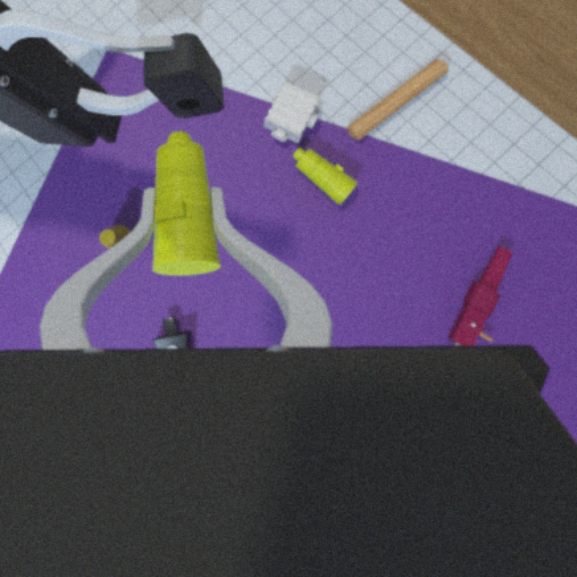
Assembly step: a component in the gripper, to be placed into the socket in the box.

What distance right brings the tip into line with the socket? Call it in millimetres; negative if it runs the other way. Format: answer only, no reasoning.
3.8

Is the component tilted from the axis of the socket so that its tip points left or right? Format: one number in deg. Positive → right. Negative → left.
-2

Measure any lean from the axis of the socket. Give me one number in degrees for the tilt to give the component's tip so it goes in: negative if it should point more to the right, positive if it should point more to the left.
-2°

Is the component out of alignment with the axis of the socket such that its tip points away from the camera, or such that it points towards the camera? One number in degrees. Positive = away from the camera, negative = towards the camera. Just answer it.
4

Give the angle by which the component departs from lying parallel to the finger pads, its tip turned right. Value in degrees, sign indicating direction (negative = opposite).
-2

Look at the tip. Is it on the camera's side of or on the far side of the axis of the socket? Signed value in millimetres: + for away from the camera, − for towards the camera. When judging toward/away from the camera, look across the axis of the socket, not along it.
-7.3

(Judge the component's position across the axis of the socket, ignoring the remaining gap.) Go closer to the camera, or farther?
Farther.
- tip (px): (179, 135)
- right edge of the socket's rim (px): (200, 104)
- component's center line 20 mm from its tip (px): (182, 188)
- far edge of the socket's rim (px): (188, 110)
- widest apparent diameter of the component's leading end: 19 px
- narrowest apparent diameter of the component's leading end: 9 px
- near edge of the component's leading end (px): (178, 131)
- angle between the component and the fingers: 37°
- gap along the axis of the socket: 15.9 mm
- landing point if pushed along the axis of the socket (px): (178, 96)
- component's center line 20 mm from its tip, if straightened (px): (180, 189)
